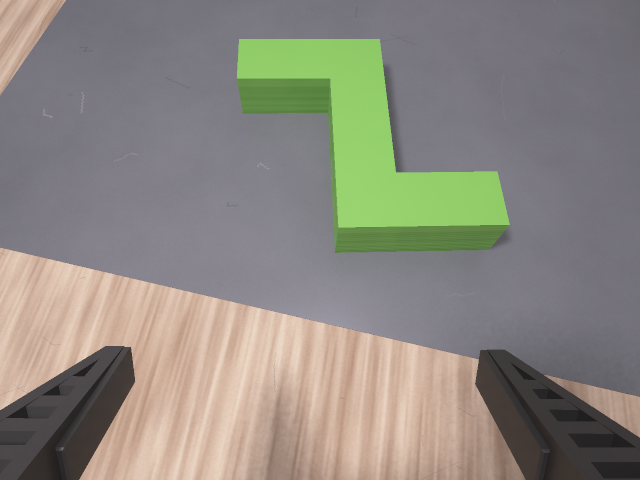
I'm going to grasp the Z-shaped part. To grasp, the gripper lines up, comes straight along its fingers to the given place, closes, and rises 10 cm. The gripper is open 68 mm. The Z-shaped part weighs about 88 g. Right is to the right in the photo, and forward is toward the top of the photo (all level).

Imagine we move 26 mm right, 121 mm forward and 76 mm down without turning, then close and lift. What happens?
It's held firmly, and lifts cleanly.

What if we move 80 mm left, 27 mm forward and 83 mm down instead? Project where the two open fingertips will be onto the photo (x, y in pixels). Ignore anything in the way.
[0, 335] and [184, 337]

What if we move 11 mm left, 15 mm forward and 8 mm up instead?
[75, 278] and [423, 283]

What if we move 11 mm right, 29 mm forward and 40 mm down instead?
[231, 293] and [457, 296]

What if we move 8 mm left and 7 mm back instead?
[86, 403] and [443, 405]
